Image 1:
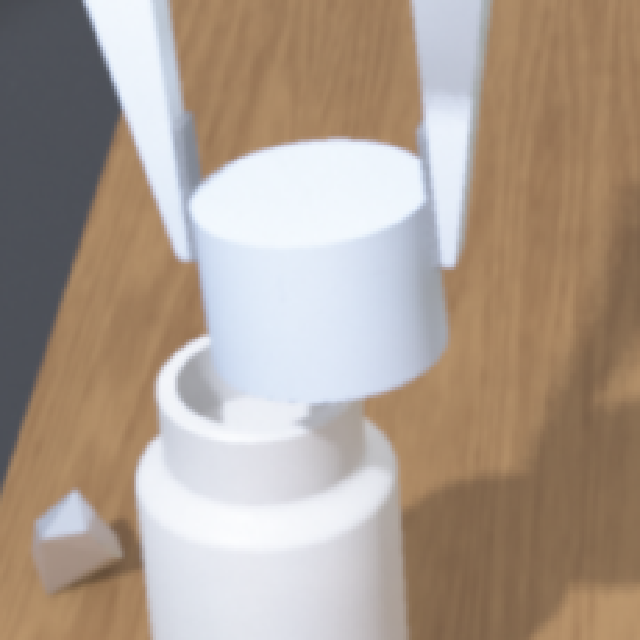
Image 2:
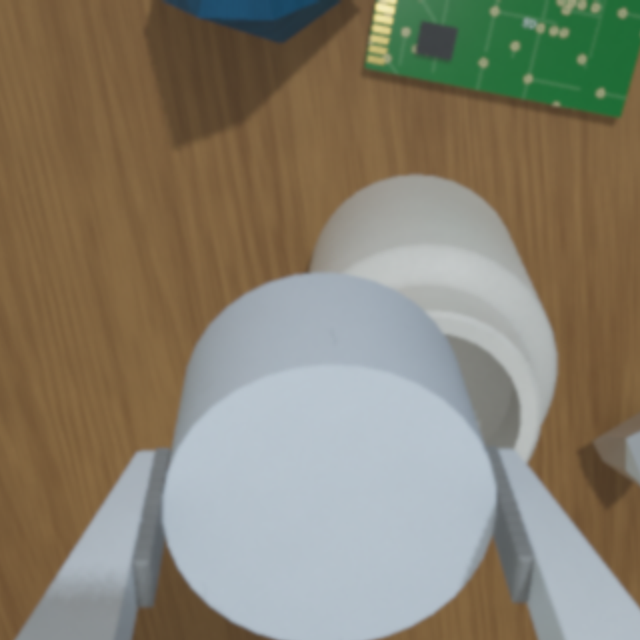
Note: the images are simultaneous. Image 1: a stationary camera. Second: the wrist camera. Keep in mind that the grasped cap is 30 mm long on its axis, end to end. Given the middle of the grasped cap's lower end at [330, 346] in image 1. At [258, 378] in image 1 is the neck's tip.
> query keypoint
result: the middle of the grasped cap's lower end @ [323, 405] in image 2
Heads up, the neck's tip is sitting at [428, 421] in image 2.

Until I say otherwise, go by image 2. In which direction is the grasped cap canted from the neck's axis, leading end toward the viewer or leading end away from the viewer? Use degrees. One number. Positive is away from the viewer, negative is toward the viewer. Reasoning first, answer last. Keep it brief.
If it were straight, the grasped cap would be seen about 23° from end-on
It's seen about 27° from end-on
Its tail end leans 27 - 23 = 4° away from the viewer, so its leading end points toward the viewer
Answer: -4

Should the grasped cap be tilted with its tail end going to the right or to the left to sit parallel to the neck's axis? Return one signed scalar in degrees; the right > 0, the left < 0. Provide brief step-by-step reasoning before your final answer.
Leading end at [323, 405]
20 mm back along its center line: [327, 474]
If it were straight, that would be at [316, 463]
The difference has a component of 11.1 px to the right
At about 7.58 px/mm, that's 11.1 / 7.58 = 1.5 mm
Its tail end leans asin(1.5 / 20) = 4° that way, so its leading end points to the left
Answer: -4

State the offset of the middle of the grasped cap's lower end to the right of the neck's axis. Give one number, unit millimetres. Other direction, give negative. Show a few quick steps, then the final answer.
Leading end at [323, 405], neck at [428, 421]
Gap along the axis ≈ 14.8 mm
Pushed straight on, it lands at [327, 369]
Its miss has a component of 100.4 px to the left
Scale that way ≈ 6.17 px/mm
Offset = 100.4 / 6.17 = 16.3 mm
Answer: -16.3

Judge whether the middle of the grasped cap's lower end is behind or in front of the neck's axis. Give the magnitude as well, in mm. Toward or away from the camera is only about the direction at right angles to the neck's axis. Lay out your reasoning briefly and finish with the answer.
Image 2: leading end at [323, 405], neck at [428, 421]
Image 1: leading end at [330, 346], neck at [258, 378]
Let g be the gap along the axis, d the offset away from image 2's camera, and s the offset to the right in image 2
s ≈ -16.3 mm
In image 2 it looks -4.1 mm out along the axis: 0.4 g + 0.91 d + 0.11 s = -4.1
In image 1 it looks 4.7 mm out along the axis: 0.83 g + 0.54 d + 0.16 s = 4.7
Solving: g = 14.6 mm, d = -9.0 mm
Answer: In front, 9.0 mm
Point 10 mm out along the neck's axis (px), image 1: [254, 332]
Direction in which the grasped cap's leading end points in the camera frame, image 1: [0.15, 0.90, 0.41]
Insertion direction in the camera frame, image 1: [0.11, 0.85, 0.51]
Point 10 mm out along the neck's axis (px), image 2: [430, 447]
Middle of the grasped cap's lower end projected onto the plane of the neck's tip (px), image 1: [334, 415]

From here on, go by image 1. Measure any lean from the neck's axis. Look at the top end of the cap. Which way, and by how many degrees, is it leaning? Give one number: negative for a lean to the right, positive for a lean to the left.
+3°

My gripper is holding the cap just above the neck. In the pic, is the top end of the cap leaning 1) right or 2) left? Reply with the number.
2
